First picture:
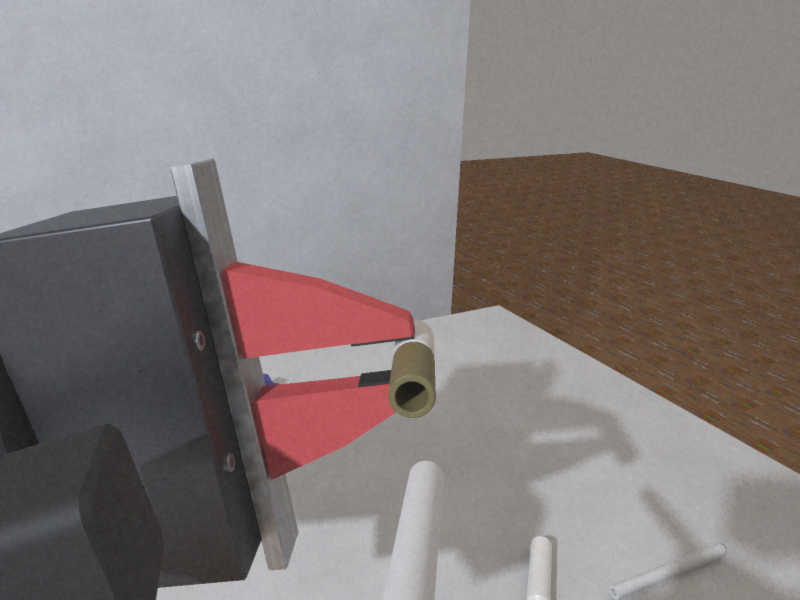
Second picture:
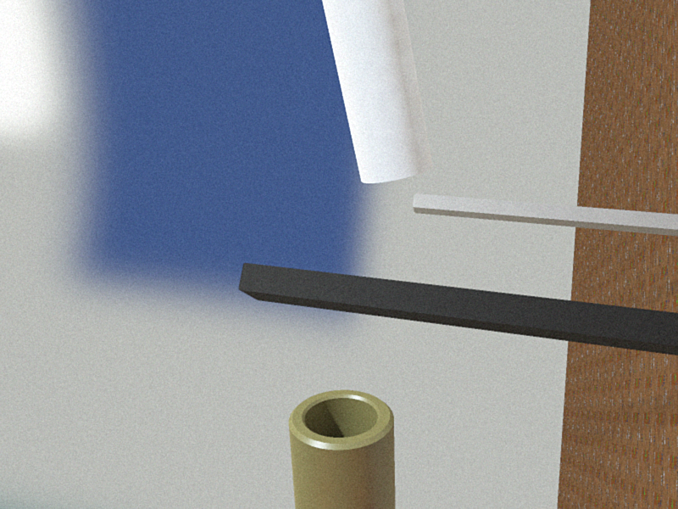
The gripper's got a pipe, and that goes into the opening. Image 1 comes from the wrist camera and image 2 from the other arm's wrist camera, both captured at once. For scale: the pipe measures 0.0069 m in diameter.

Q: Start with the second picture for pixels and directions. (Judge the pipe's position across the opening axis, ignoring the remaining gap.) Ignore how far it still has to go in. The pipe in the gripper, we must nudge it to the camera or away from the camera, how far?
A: To the camera, 2.4 mm.
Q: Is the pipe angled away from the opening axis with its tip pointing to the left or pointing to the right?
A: Right
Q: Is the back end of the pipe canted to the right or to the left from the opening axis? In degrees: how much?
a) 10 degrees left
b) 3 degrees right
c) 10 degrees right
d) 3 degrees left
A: a
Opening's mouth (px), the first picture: (411,397)
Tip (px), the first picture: (426,477)
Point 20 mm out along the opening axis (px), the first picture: (409,439)
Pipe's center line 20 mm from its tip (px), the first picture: (419,522)
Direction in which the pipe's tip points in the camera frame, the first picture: [0.11, -0.13, 0.99]
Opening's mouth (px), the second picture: (341,414)
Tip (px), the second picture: (396,173)
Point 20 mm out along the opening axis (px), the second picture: (332,228)
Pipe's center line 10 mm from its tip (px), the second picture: (375,65)
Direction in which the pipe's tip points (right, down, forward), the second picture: [0.22, 0.93, 0.29]
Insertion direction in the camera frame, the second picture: [0.05, 0.96, 0.28]
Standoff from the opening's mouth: 24.7 mm
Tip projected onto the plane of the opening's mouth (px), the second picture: (399,401)
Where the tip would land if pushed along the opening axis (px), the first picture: (426,420)
